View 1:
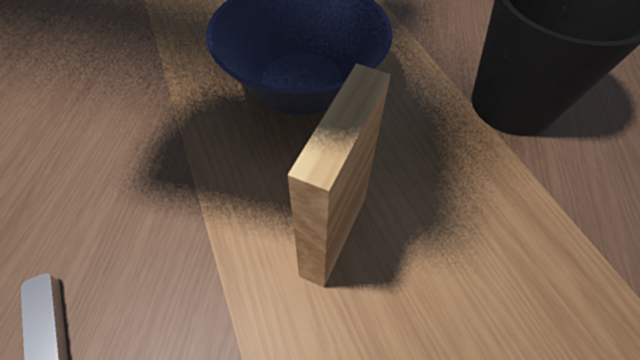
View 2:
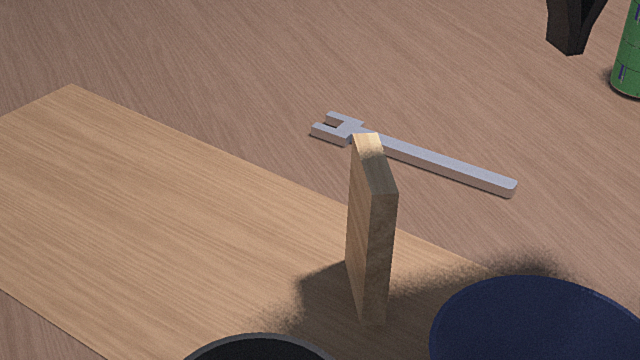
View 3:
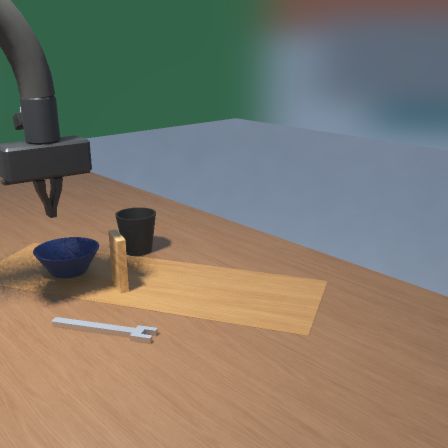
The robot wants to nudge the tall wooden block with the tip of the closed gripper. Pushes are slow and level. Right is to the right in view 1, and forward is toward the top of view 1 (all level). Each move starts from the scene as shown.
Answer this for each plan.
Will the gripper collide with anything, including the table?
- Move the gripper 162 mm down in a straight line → Yes
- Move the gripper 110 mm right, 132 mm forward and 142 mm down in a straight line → Yes
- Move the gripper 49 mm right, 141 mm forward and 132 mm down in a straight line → Yes
